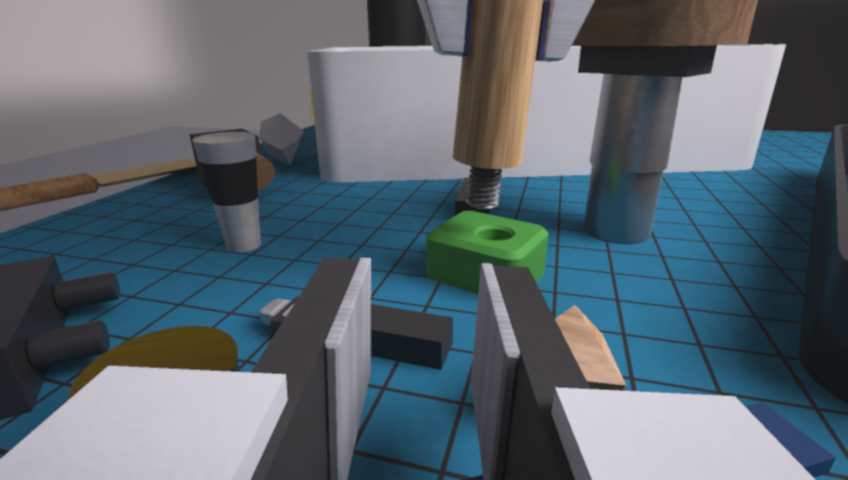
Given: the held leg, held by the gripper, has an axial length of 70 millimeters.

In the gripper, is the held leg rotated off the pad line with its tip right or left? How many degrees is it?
1° right
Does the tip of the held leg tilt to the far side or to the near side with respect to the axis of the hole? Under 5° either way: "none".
none
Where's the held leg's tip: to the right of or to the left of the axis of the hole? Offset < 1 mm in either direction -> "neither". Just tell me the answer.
left
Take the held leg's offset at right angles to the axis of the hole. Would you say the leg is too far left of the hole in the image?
Yes
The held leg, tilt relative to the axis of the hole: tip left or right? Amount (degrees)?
4° left
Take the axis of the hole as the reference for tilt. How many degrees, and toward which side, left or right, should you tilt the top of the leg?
4 degrees, left
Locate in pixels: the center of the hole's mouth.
(494, 232)
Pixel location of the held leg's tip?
(482, 203)
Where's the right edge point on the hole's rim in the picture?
(512, 233)
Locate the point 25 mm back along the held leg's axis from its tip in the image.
(491, 121)
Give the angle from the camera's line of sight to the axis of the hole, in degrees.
68
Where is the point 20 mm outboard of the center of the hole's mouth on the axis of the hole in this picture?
(497, 170)
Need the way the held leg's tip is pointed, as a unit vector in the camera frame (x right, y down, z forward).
[-0.05, 0.91, 0.42]
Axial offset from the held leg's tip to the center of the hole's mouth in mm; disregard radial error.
9.8 mm
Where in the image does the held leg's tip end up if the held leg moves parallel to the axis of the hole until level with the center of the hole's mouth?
(480, 233)
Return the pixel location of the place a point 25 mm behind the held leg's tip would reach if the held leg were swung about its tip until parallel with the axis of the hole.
(485, 120)
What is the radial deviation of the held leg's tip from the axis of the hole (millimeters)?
4.4
